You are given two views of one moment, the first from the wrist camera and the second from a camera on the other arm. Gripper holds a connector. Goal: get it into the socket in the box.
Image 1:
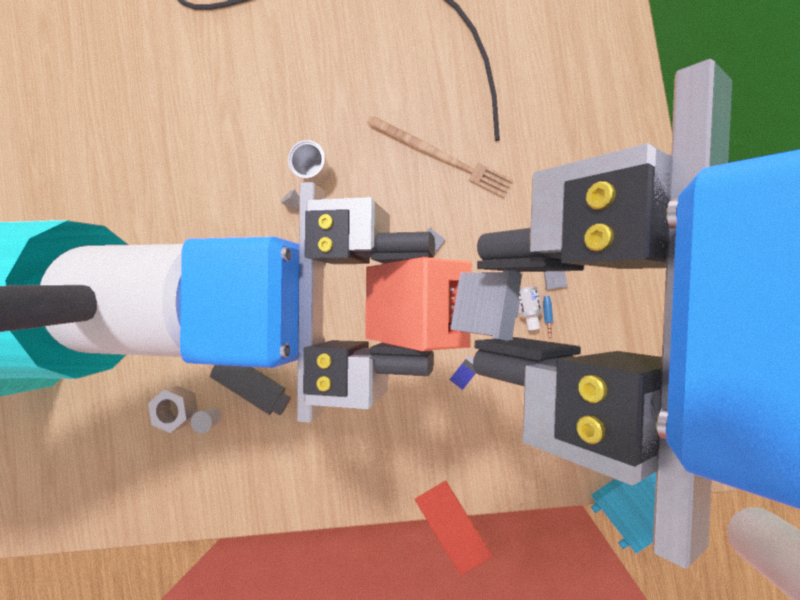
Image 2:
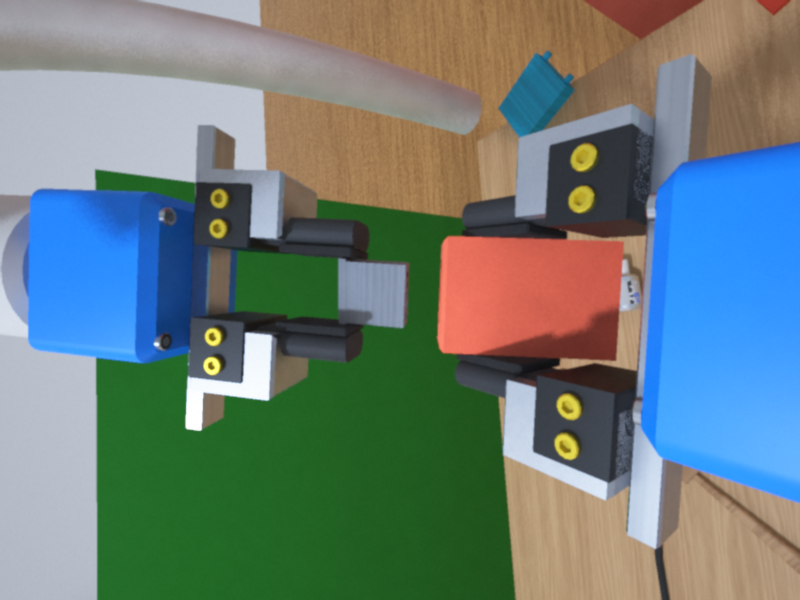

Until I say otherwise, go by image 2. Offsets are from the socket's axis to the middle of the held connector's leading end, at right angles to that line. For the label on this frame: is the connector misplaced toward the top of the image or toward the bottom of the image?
Bottom
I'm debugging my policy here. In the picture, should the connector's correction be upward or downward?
Upward
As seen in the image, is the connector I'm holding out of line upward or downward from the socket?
downward
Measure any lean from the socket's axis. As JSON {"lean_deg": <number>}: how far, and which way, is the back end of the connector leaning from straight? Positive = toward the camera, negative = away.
{"lean_deg": -6}
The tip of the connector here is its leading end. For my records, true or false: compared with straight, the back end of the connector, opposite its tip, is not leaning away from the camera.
False
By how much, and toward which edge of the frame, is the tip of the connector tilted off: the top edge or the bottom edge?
2° toward the bottom edge
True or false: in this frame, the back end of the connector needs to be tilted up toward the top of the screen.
False
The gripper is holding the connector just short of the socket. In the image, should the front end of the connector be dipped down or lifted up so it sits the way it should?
up
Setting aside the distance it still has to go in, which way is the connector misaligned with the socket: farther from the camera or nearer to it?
Nearer
